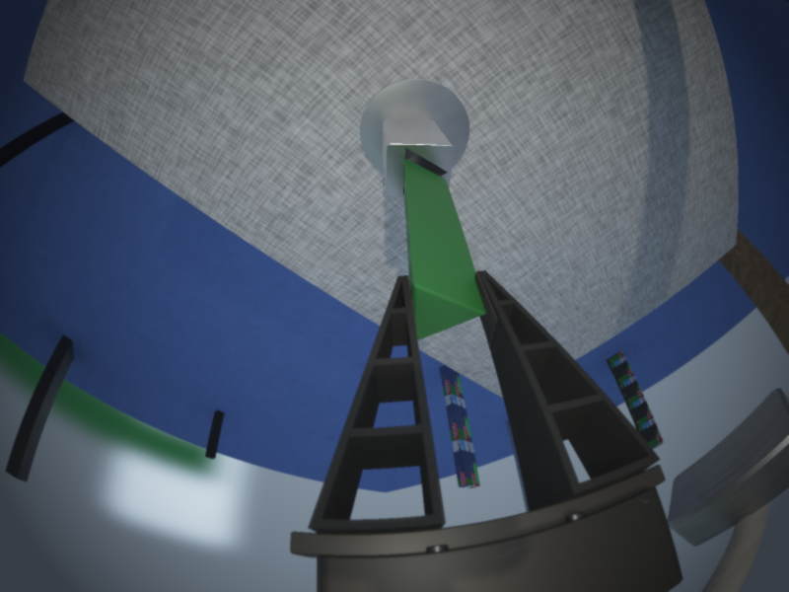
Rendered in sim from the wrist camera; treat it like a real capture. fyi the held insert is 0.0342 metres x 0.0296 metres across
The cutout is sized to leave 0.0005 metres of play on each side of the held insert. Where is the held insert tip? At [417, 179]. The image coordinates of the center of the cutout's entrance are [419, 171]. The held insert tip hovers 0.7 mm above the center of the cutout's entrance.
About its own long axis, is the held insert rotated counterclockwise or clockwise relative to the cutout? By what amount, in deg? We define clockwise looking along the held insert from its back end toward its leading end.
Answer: 3.4 degrees counterclockwise
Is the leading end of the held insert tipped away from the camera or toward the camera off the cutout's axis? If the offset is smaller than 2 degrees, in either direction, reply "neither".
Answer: neither
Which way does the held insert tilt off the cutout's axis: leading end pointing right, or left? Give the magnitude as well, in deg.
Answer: 3.1 degrees right
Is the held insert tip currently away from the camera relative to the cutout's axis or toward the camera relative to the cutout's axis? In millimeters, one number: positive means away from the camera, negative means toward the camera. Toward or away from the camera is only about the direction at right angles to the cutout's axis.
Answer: 5.1
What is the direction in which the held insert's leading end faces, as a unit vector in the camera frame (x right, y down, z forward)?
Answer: [0.00, -0.69, 0.72]
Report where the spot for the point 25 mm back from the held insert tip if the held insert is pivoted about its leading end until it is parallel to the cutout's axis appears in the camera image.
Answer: [422, 194]
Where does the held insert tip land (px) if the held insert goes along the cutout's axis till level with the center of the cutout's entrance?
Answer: [417, 178]
